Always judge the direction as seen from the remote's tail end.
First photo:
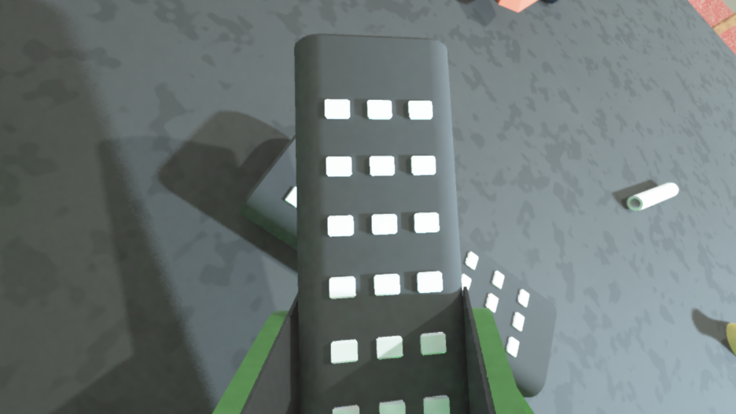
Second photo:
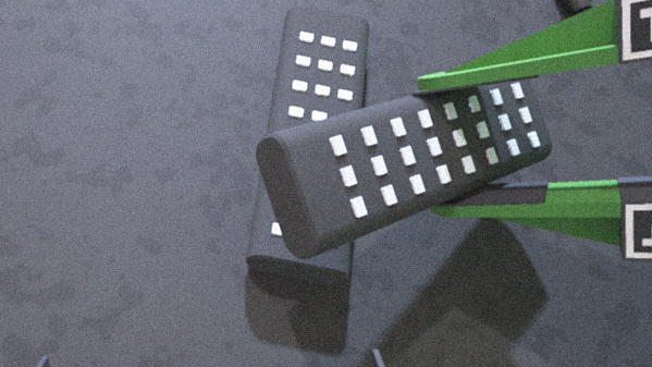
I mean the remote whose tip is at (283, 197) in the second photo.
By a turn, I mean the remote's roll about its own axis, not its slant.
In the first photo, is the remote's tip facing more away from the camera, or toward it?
away
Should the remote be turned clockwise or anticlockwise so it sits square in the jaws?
anticlockwise
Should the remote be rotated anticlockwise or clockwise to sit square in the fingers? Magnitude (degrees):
anticlockwise, 15°
